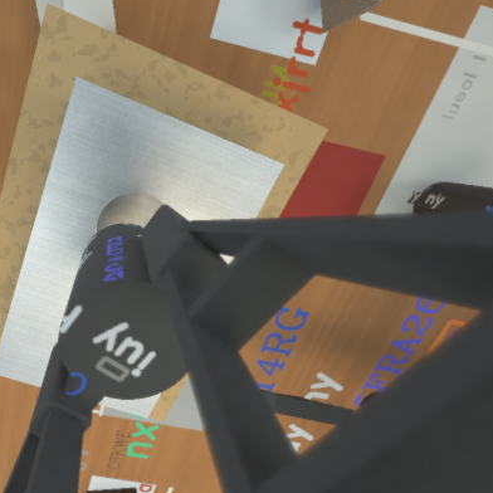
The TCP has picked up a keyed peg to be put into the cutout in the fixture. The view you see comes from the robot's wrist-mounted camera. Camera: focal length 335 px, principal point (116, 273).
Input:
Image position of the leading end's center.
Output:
(124, 265)
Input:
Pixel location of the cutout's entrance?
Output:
(135, 232)
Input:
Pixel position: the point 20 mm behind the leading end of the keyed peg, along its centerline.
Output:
(126, 297)
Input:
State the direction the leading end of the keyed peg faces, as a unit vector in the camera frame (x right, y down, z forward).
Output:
[0.01, -0.38, 0.93]
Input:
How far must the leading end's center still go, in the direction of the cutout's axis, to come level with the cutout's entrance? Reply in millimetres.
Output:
15.5 mm
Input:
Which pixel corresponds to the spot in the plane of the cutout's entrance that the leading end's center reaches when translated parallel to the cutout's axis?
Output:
(123, 248)
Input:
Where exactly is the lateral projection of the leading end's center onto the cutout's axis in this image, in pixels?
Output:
(138, 247)
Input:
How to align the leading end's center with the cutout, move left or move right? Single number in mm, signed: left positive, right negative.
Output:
-4.2
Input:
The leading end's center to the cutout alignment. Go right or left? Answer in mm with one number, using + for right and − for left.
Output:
4.2
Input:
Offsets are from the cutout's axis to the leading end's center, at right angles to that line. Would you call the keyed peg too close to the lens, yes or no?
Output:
No
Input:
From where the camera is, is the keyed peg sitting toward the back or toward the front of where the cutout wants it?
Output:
back
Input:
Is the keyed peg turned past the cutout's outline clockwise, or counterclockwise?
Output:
clockwise
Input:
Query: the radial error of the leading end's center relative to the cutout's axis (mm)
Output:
6.5
